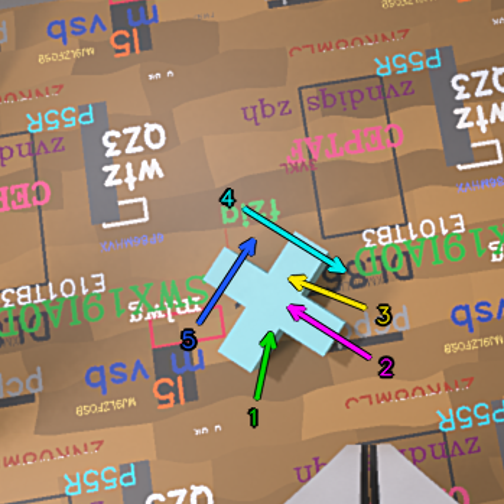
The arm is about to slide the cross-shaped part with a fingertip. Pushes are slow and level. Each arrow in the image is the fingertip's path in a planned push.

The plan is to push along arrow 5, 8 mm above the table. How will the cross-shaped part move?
It slides, and turns clockwise by about 45° (seen from above).
